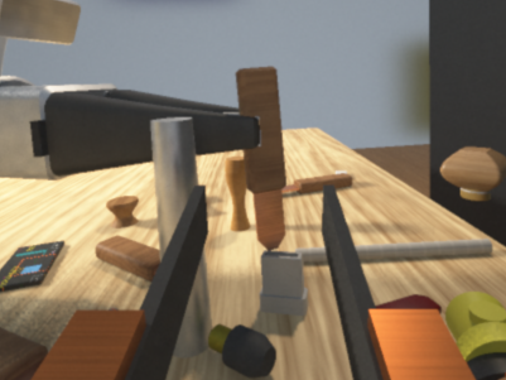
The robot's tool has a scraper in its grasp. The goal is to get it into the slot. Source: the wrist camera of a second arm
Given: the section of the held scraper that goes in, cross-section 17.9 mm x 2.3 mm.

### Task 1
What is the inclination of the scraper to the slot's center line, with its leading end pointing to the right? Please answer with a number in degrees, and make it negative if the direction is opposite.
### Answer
2.1
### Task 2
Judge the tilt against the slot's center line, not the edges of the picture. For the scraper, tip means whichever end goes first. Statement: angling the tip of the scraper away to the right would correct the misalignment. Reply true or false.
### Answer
false
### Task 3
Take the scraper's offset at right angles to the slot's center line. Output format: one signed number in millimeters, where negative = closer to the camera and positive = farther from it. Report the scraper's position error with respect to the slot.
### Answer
6.3
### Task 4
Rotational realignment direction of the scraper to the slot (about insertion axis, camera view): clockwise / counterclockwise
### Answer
clockwise
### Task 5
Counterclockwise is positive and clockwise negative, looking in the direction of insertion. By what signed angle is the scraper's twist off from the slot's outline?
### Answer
+31.6°
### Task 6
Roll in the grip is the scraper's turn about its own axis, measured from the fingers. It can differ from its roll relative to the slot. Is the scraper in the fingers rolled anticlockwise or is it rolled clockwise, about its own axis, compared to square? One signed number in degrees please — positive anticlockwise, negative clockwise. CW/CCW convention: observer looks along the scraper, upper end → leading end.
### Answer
31.6
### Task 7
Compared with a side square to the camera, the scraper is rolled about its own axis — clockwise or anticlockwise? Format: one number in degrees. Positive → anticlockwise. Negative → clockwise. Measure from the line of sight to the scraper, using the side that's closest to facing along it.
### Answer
16.1
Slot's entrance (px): (281, 254)
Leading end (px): (272, 249)
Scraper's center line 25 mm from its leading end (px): (269, 210)
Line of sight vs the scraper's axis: 65.2 deg
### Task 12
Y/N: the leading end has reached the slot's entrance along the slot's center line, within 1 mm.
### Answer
Yes
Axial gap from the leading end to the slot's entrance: 0.3 mm
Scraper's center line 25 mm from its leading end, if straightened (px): (270, 210)
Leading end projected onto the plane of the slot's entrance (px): (272, 249)
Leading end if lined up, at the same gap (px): (281, 253)
